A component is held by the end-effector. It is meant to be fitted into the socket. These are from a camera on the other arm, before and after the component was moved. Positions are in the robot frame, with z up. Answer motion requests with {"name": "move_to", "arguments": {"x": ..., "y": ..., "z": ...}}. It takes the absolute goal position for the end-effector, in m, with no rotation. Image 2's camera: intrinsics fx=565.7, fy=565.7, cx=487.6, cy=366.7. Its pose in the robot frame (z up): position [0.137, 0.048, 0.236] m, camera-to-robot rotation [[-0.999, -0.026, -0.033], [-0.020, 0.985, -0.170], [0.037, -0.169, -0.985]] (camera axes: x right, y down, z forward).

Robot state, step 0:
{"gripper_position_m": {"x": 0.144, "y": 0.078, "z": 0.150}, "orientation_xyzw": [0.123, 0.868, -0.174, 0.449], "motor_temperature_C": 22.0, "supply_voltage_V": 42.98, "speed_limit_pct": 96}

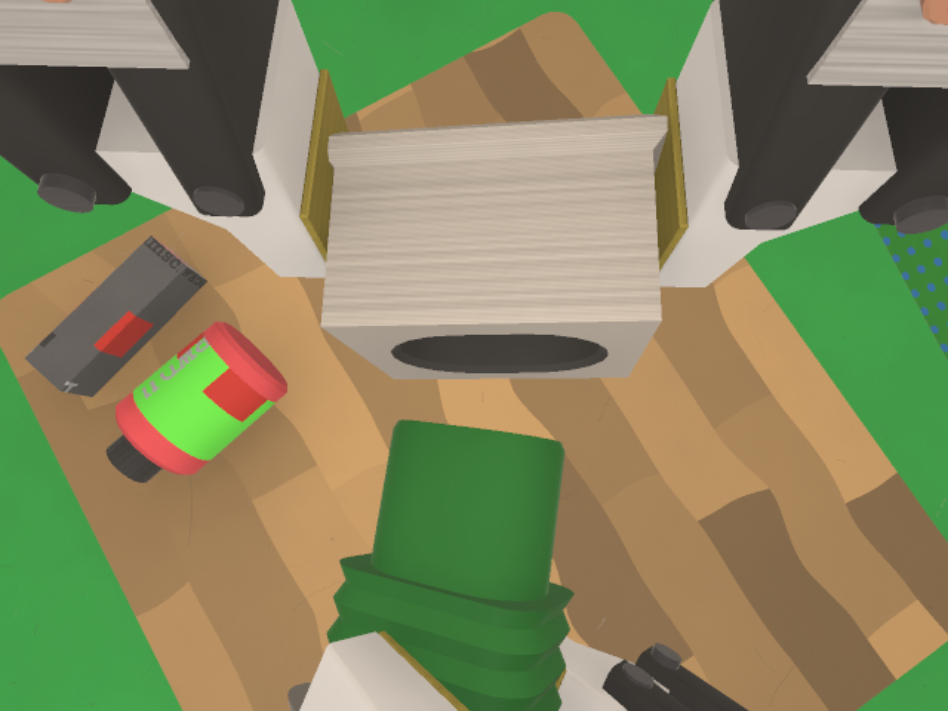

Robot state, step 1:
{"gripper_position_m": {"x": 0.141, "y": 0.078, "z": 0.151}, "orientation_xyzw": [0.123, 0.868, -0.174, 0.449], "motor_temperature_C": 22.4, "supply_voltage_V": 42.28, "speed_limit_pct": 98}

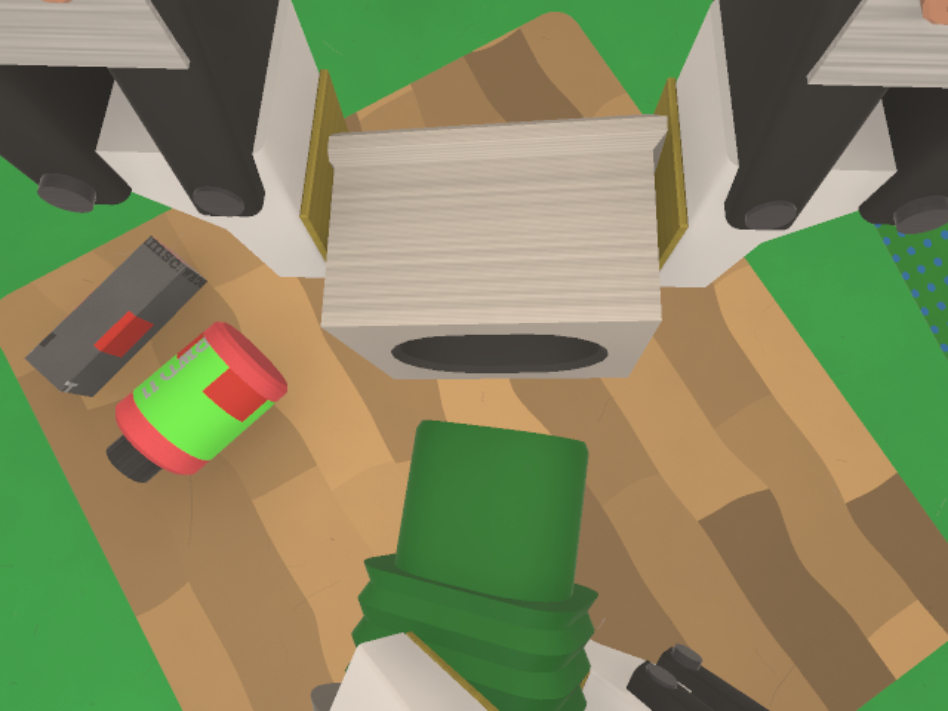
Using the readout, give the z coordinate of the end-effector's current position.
0.151 m

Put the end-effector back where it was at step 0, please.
{"name": "move_to", "arguments": {"x": 0.144, "y": 0.078, "z": 0.150}}
